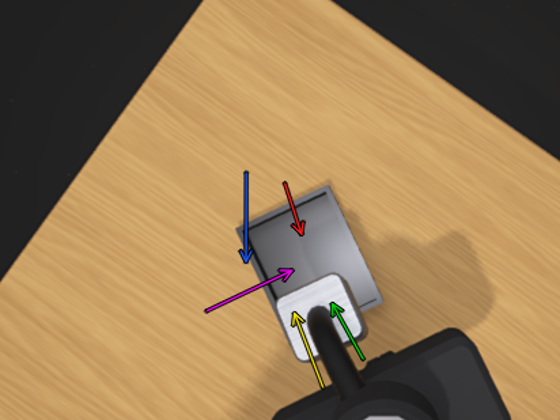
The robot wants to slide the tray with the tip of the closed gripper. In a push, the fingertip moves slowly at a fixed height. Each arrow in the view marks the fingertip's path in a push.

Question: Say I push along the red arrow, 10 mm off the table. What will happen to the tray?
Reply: It slides along with almost no turn.
